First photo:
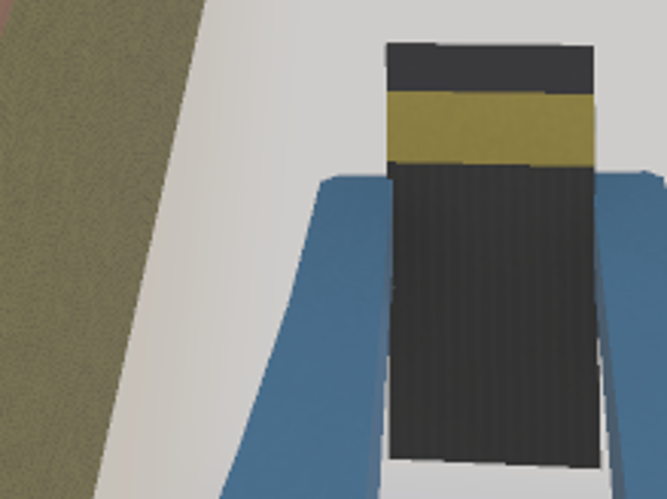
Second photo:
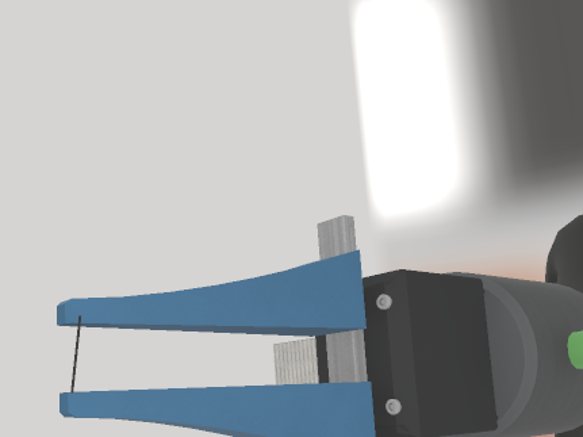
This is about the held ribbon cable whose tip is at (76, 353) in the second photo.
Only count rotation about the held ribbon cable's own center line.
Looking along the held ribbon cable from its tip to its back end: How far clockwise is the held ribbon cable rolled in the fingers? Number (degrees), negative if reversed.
8
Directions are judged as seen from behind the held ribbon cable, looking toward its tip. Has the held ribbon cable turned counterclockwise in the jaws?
yes
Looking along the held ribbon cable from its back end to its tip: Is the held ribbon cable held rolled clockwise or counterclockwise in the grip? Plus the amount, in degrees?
8° counterclockwise
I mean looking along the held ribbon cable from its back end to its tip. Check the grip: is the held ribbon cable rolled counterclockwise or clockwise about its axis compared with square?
counterclockwise
